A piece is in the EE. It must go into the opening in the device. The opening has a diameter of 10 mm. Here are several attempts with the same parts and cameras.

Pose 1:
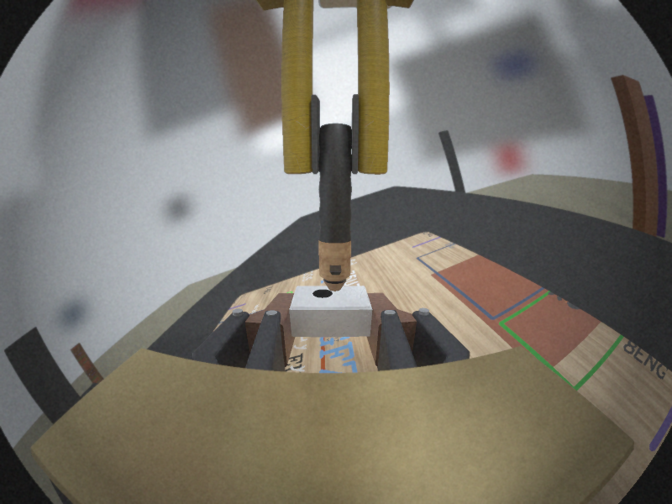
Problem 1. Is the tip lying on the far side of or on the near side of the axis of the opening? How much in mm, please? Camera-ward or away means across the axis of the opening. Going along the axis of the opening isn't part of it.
Near side, 19.0 mm
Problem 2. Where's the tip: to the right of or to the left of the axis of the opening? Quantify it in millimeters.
Right, 5.5 mm
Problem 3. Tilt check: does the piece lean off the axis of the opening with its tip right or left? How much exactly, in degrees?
0°
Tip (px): [334, 288]
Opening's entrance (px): [322, 293]
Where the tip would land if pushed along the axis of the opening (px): [334, 312]

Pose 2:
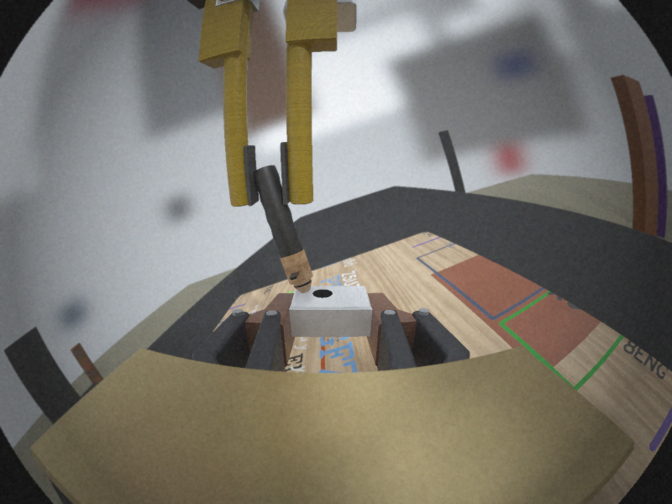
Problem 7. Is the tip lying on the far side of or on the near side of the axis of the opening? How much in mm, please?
Far side, 1.5 mm
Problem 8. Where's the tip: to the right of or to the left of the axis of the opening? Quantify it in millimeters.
Left, 8.5 mm
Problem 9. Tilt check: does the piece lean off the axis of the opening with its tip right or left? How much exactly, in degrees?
Right, 17°
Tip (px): [305, 291]
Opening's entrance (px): [322, 293]
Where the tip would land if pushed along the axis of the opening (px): [305, 292]

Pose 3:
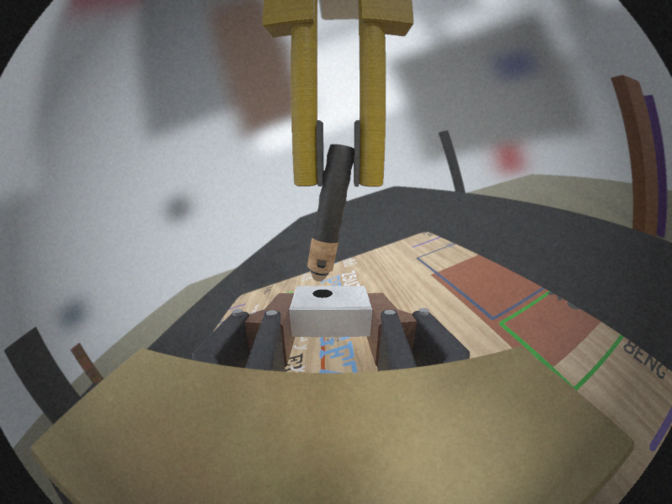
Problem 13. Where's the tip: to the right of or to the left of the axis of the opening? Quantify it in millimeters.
Left, 2.1 mm
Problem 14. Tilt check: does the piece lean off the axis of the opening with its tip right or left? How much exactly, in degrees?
Left, 10°
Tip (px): [318, 279]
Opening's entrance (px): [322, 293]
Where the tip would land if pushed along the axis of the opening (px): [318, 293]

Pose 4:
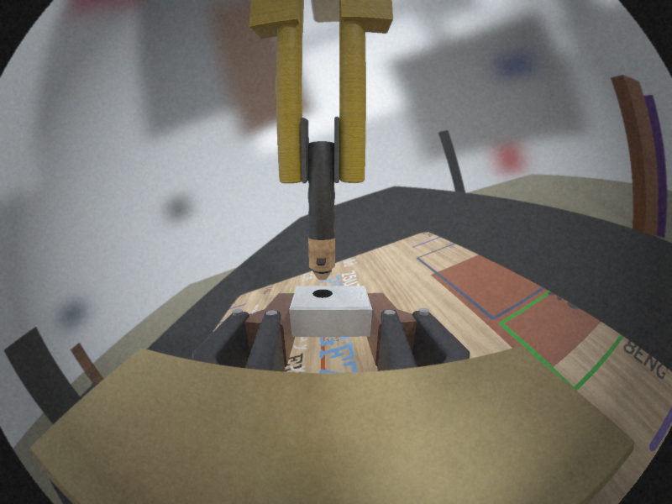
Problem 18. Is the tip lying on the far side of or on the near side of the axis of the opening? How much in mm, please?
0.0 mm
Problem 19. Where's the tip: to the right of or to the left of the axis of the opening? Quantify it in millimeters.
0.0 mm
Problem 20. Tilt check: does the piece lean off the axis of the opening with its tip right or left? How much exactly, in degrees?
0°
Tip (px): [322, 278]
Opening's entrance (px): [322, 293]
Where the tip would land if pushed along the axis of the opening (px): [322, 293]

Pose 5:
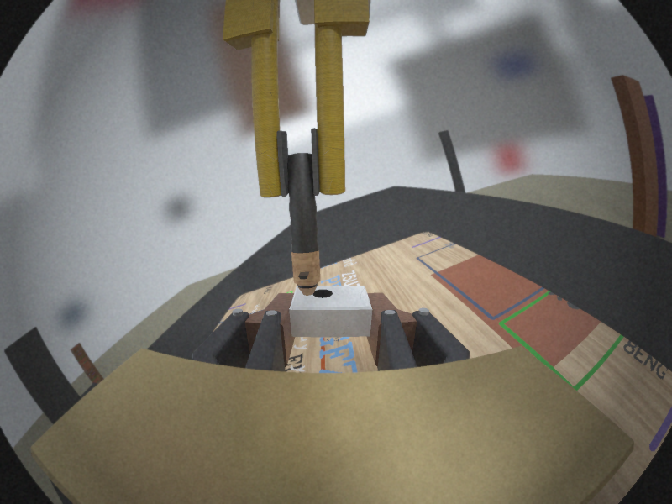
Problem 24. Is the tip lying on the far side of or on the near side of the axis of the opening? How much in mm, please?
Near side, 6.5 mm
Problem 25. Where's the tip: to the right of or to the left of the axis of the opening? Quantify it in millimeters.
Left, 7.0 mm
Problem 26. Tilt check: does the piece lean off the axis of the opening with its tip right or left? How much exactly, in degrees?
Right, 2°
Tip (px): [308, 293]
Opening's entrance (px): [322, 293]
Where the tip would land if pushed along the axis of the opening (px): [308, 299]

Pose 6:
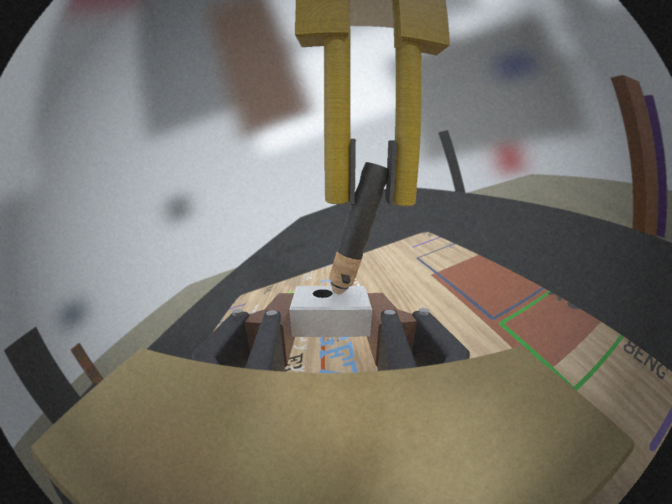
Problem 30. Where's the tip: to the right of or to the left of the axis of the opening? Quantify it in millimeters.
Right, 7.4 mm
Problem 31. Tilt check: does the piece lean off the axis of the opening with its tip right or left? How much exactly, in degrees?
Left, 16°
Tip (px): [337, 291]
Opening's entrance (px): [322, 293]
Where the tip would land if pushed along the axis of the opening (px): [337, 293]

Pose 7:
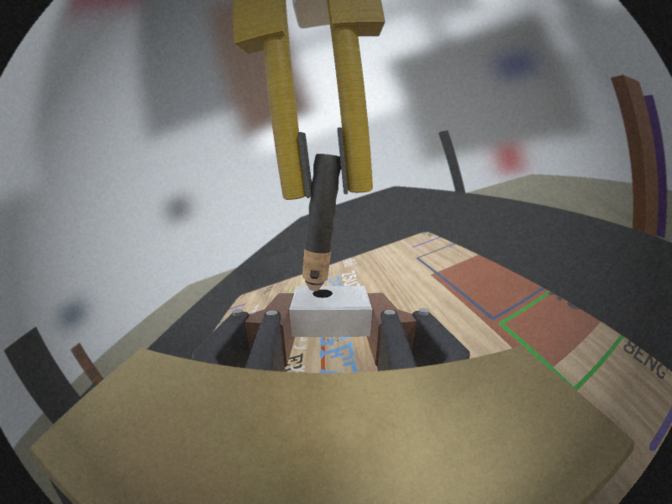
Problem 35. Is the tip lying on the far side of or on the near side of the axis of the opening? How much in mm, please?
Near side, 0.4 mm
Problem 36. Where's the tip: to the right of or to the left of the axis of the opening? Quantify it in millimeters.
Left, 4.3 mm
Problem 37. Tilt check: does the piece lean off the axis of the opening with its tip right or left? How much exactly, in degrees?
Left, 7°
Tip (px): [313, 288]
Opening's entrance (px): [322, 293]
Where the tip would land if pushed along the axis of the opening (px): [314, 294]
